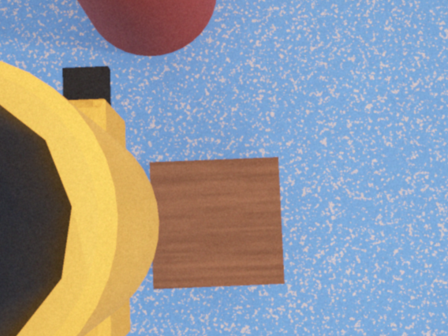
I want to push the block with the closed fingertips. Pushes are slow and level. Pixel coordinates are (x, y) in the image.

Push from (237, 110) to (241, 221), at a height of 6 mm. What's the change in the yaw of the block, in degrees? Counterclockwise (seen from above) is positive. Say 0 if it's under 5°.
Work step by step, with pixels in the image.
In the image, it goes mostly down.
The center of mass is at (217, 223).
The push's line passes right of the center of mass.
Pushing down, right of the center of mass, turns it clockwise.
Answer: -26
